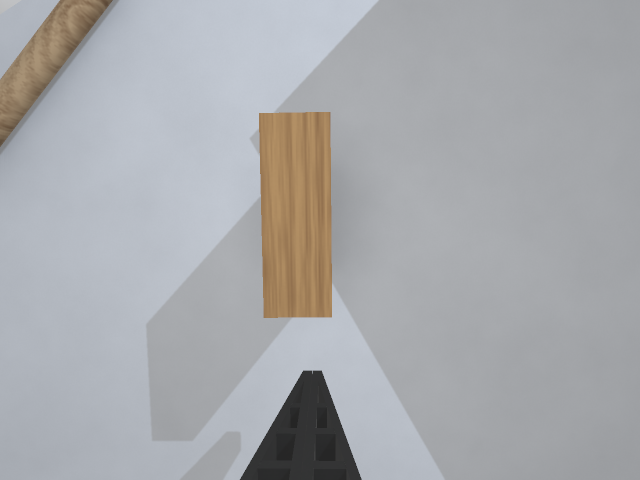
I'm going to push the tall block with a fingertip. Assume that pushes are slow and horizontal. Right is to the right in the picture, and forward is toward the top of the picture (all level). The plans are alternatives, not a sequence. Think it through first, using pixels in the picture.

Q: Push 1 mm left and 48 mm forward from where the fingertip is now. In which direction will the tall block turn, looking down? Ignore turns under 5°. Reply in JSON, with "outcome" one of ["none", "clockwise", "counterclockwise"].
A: Center of mass: (305, 216)
Path: (312, 382) to (311, 275)
Looking along the push, its line passes 3 mm right of the center of mass.
That leaves almost no lever to turn it.
Answer: {"outcome": "none"}

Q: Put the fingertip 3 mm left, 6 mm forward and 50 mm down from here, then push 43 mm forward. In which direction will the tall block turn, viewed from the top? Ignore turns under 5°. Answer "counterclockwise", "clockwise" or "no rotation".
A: Center of mass: (305, 216)
Path: (311, 329) to (310, 257)
The line of the push goes through the center of mass.
That leaves almost no lever to turn it.
Answer: no rotation
